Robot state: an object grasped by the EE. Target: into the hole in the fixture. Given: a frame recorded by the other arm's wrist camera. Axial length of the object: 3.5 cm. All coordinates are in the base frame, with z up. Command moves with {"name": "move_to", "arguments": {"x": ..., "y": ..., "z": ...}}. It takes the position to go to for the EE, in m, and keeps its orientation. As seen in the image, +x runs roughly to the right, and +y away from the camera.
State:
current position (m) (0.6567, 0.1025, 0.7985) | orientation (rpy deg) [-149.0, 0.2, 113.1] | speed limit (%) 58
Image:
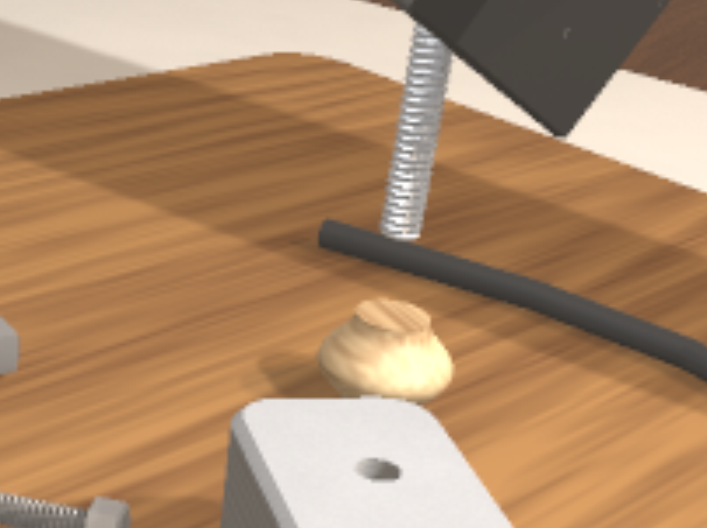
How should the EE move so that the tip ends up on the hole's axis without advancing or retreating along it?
{"name": "move_to", "arguments": {"x": 0.6588, "y": 0.1035, "z": 0.7985}}
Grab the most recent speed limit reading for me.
58%
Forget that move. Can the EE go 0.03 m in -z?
{"name": "move_to", "arguments": {"x": 0.6567, "y": 0.1025, "z": 0.7685}}
